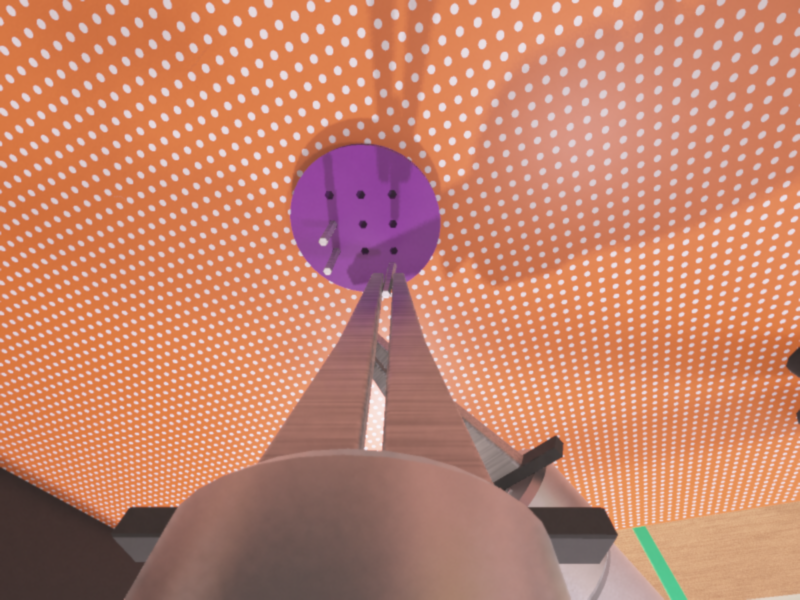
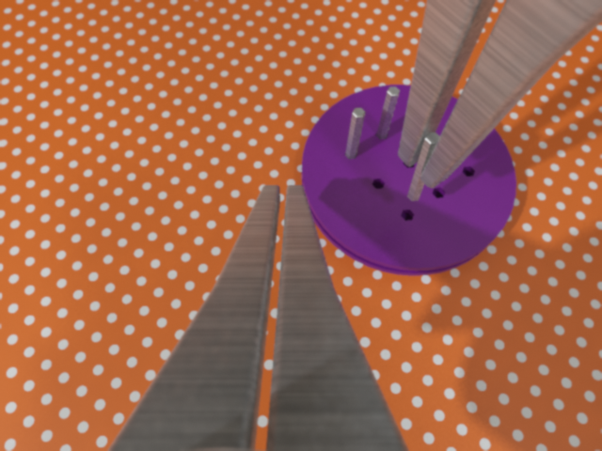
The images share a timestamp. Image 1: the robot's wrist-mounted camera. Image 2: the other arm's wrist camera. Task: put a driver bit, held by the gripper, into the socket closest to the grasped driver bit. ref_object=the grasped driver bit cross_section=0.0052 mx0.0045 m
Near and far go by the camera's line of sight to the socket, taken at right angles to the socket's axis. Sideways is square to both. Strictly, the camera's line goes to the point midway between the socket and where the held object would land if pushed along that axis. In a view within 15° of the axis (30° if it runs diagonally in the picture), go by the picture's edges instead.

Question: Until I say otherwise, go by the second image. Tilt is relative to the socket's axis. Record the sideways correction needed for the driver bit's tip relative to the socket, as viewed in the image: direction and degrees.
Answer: Left, 4°
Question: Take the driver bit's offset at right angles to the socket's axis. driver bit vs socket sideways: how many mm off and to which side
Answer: 1 mm, left
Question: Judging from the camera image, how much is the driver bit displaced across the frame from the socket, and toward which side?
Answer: 1 mm toward the left
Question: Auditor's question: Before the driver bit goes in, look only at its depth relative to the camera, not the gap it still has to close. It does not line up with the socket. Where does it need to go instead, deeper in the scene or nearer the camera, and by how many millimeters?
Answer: Deeper in the scene, 1 mm
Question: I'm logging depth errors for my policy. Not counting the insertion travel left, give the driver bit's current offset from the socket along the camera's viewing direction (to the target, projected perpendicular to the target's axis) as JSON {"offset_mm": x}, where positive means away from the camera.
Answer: {"offset_mm": -1}
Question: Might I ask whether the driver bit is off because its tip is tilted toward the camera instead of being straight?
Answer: Yes
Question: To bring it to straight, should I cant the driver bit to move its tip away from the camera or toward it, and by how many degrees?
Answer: Tip away from the camera, 2°
